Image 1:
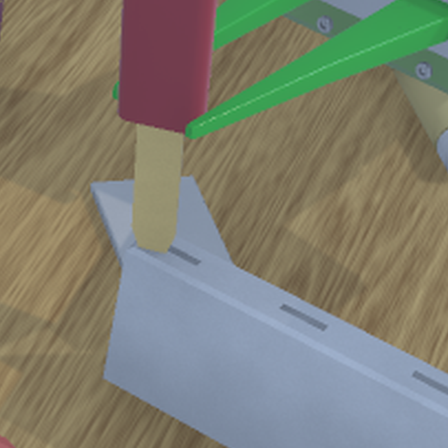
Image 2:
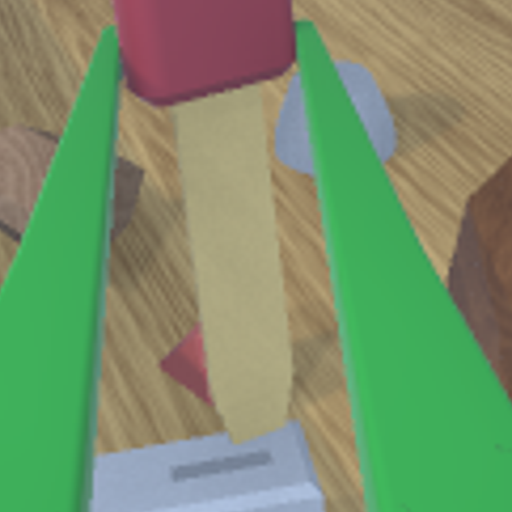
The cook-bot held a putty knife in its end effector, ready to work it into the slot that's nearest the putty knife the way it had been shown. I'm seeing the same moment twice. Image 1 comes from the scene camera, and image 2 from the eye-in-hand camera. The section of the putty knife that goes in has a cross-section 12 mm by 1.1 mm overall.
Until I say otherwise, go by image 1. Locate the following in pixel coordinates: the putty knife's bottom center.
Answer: x=152, y=249
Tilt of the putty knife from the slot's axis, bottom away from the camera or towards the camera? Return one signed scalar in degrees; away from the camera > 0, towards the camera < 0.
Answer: 10
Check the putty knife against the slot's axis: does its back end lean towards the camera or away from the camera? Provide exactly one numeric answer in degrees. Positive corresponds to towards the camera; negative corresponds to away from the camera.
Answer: 10
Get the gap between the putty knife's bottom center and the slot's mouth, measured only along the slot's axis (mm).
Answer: 0.4
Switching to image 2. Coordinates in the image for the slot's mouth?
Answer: x=221, y=465
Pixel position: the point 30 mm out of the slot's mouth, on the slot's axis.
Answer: x=199, y=281
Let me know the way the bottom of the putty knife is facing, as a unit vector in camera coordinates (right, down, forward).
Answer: [0.13, 0.95, 0.28]
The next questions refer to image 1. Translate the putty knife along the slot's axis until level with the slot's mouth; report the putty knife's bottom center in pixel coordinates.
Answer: x=152, y=250
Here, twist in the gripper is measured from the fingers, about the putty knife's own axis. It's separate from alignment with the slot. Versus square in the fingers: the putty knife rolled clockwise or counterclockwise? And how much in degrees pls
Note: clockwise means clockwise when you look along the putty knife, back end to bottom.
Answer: 24° counterclockwise
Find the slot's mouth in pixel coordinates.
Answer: x=178, y=252
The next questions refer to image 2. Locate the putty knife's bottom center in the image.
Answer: x=258, y=435
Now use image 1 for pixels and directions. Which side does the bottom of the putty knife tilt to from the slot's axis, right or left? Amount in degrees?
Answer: 4° right
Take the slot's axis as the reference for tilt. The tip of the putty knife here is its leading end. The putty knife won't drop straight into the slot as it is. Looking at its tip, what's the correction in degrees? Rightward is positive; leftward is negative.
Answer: -4°
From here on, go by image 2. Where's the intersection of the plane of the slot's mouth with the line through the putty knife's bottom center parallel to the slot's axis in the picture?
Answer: x=259, y=437
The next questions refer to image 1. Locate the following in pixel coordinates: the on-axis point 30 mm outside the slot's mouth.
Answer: x=196, y=166
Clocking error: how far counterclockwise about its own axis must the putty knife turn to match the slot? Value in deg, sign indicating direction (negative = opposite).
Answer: -17
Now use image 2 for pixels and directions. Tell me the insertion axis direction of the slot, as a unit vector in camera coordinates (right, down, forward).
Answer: [0.10, 0.89, 0.45]
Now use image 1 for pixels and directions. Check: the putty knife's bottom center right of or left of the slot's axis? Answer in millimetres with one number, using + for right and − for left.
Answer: -7.0
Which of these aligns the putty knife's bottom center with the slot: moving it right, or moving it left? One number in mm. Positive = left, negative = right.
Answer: -7.0
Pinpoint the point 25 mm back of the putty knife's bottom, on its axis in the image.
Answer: x=156, y=187
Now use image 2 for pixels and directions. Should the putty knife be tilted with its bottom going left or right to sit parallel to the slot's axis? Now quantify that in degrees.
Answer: 1° left
